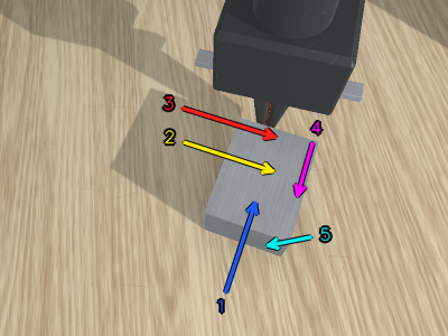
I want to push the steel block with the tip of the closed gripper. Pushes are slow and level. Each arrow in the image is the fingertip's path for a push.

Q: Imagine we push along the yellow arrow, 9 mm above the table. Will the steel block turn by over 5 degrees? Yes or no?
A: Yes

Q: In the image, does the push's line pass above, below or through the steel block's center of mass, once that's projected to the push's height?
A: Above it

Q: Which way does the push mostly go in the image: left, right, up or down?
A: right
